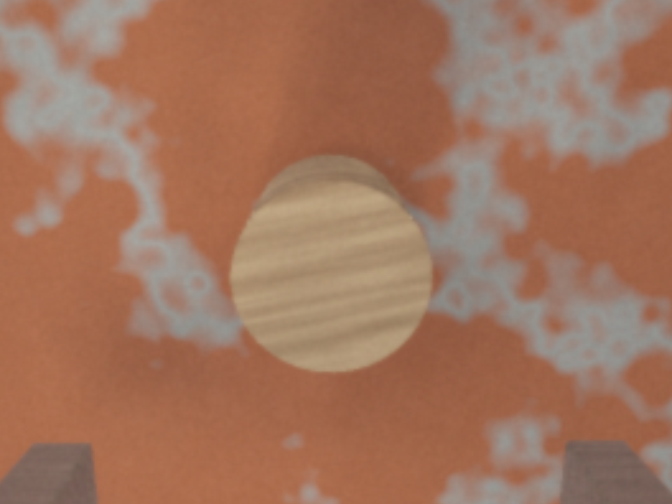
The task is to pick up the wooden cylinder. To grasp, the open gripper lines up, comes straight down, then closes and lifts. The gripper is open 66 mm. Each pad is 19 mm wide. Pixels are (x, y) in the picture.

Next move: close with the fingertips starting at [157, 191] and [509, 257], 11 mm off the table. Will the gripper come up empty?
No
